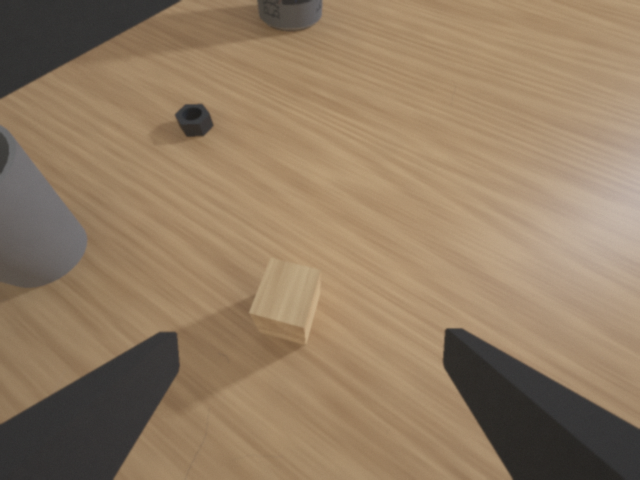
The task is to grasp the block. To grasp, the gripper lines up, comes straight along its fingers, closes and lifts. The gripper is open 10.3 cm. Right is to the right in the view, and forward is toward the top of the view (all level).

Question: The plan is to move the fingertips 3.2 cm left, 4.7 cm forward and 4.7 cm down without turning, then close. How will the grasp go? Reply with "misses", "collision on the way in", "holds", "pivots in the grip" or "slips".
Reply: holds

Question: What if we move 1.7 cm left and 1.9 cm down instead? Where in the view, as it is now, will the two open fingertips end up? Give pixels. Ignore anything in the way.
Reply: (156, 358) and (391, 355)

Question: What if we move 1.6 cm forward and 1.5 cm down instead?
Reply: (198, 318) and (425, 316)
